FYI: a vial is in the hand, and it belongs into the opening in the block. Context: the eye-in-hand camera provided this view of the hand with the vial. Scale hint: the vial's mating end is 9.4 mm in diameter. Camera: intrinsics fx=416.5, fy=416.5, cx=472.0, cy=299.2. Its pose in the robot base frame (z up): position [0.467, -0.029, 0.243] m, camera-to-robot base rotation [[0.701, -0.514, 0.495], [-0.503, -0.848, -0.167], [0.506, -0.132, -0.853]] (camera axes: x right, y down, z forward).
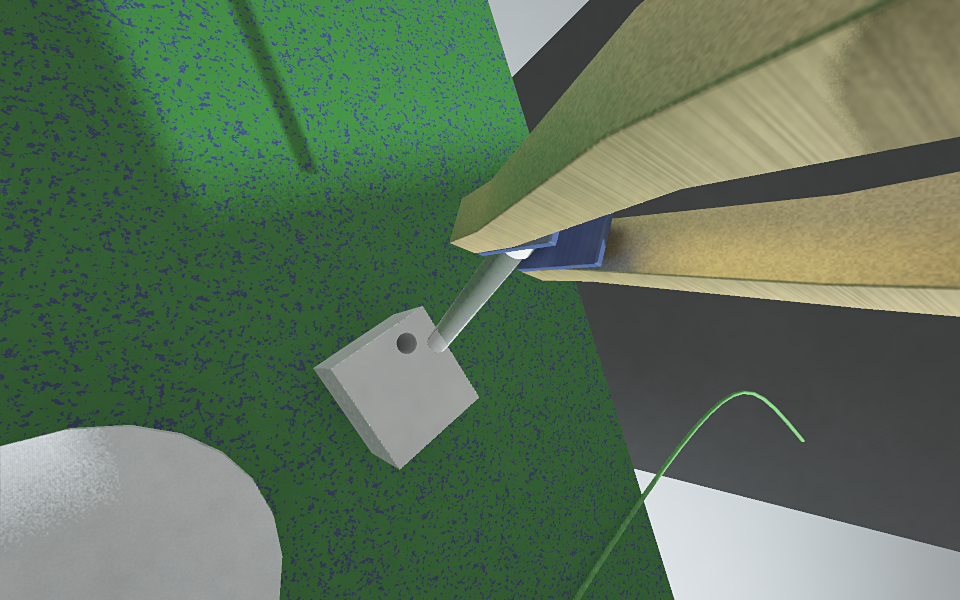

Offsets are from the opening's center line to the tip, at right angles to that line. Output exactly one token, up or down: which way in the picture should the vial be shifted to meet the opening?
up
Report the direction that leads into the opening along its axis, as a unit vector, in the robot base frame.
[0.00, 0.00, -1.00]
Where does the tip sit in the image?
(436, 343)
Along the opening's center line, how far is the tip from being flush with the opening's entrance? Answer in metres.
0.0257 m
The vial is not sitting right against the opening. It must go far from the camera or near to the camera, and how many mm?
Near to the camera, by 4.1 mm.
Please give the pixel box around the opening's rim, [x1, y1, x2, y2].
[396, 332, 416, 354]
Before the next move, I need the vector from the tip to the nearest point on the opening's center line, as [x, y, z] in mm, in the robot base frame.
[-2.9, 3.4, 0.0]
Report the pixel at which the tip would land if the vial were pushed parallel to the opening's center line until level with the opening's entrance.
(414, 345)
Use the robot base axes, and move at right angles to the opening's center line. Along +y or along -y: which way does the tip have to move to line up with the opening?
+y
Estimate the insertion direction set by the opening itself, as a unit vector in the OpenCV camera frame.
[-0.51, 0.13, 0.85]
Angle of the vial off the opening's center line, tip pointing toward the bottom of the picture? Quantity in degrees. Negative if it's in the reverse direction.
+20
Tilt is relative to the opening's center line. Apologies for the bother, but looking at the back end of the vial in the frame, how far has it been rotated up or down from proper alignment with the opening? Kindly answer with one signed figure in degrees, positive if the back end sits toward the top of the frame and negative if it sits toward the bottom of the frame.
+20°
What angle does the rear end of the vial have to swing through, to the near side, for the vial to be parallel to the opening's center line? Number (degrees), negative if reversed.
-6
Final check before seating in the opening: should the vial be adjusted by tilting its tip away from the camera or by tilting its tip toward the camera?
It should be adjusted by tilting its tip 6° toward the camera.
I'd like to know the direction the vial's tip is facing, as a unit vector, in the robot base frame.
[-0.08, -0.34, -0.94]
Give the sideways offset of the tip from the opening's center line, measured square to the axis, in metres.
0.0044
